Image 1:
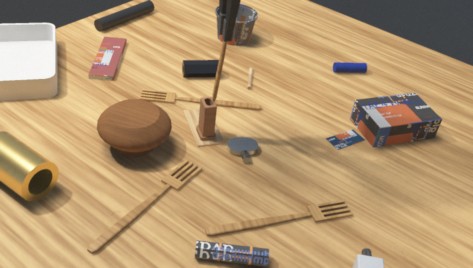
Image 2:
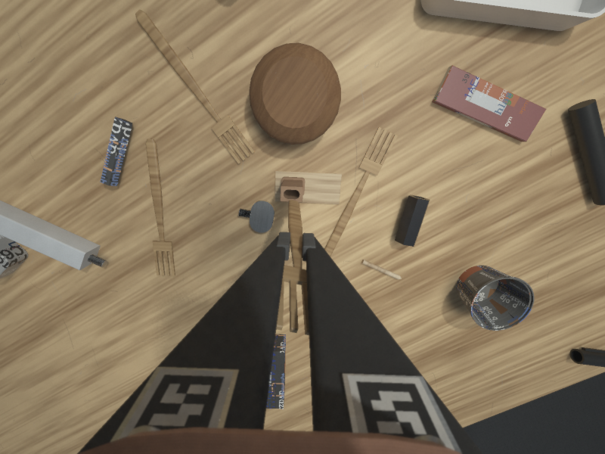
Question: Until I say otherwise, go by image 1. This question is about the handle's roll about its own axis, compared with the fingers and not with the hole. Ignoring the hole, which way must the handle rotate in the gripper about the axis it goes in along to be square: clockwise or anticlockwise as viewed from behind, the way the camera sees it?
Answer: anticlockwise

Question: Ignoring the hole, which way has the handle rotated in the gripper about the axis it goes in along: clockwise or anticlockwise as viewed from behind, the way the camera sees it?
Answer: clockwise

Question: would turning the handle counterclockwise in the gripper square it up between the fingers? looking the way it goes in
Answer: yes

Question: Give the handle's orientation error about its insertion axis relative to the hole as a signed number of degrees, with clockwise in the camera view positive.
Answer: 14°

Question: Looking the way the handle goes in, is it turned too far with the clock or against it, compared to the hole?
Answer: With it

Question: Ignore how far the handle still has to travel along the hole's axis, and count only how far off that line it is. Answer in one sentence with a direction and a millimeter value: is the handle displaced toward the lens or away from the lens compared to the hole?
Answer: It is displaced 3.6 mm away from the lens.

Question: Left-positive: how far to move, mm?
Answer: 4.7 mm

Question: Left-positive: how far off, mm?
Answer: -4.7 mm

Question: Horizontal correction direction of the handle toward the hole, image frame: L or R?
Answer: L

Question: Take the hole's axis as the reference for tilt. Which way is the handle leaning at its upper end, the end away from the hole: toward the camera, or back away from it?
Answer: Back away from it

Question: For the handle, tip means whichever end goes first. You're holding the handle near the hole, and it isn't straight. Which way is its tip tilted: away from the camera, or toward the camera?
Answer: toward

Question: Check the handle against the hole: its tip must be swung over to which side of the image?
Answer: Right

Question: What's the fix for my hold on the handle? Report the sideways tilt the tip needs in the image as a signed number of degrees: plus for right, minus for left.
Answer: 5°
